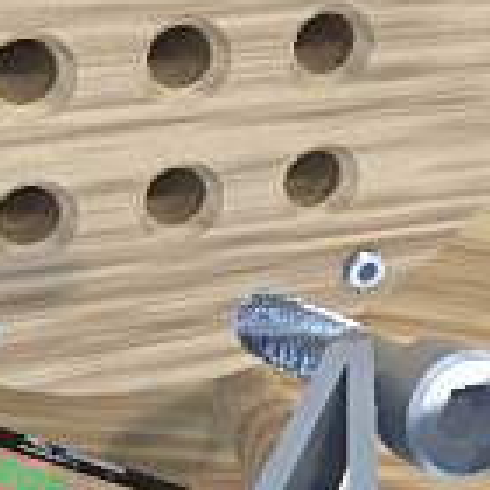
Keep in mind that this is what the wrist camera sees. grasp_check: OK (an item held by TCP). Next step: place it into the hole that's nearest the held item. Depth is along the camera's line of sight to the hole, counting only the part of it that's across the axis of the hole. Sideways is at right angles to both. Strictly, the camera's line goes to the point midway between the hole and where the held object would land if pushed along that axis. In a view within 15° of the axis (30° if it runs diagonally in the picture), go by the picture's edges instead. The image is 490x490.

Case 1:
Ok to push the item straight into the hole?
Not yet. Tilt the item's rear end 13.4° left and 15.9° away from the camera, pivoting on its tip. Then slide it straight in.
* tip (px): [264, 322]
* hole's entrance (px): [180, 203]
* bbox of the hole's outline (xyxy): [149, 174, 211, 231]
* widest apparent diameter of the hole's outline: 65 px
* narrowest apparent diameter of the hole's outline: 54 px
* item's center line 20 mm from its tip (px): [345, 360]
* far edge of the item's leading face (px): [283, 345]
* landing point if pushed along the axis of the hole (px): [181, 203]
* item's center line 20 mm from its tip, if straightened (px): [335, 423]
